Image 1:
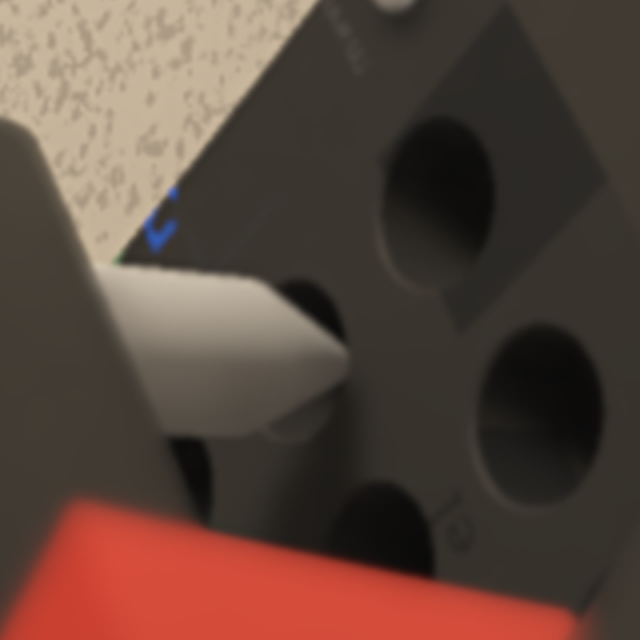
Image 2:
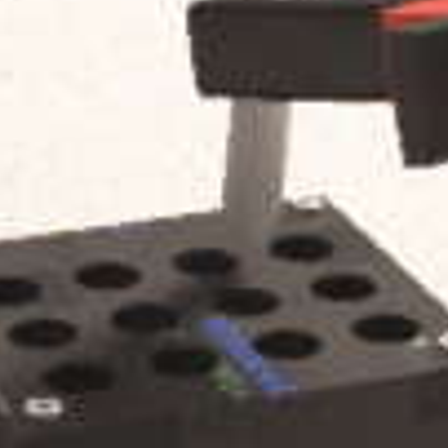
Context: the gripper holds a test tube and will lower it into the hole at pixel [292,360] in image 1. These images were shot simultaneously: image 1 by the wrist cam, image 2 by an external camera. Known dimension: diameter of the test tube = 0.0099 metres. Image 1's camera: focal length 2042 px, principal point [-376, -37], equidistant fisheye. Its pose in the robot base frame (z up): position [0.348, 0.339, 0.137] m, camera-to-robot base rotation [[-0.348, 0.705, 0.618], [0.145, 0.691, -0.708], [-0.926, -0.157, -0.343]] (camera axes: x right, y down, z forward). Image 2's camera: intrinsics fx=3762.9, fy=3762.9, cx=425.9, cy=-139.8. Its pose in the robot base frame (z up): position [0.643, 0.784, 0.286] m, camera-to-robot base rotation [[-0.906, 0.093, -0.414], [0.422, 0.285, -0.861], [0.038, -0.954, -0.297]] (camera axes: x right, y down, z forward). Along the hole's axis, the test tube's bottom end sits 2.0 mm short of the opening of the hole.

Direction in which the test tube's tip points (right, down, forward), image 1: [0.90, 0.16, 0.41]
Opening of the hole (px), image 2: [204, 261]
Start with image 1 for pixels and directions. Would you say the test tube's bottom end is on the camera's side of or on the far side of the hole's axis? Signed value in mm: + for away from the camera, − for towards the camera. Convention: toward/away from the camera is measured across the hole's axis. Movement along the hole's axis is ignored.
-7
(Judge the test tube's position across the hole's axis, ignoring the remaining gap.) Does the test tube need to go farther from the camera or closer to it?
Farther from the camera, by 7 mm.
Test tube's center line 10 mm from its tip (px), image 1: [224, 357]
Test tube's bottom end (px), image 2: [246, 255]
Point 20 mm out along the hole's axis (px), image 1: [52, 342]
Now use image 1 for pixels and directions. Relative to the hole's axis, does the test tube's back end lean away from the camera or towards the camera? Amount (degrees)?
4° towards
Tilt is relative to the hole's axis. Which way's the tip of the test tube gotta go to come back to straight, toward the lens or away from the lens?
Toward
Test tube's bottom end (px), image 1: [335, 364]
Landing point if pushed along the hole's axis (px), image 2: [245, 267]
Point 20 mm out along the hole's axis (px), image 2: [207, 145]
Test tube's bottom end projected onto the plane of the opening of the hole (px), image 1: [358, 365]
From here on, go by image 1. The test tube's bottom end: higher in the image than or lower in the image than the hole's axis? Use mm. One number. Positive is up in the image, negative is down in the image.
0
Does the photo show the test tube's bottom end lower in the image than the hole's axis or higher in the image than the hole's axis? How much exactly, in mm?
0 mm
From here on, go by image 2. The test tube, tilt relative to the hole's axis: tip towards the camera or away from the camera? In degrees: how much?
1° away
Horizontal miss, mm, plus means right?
7 mm
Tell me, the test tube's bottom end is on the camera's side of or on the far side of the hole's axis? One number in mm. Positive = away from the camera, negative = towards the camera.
-2
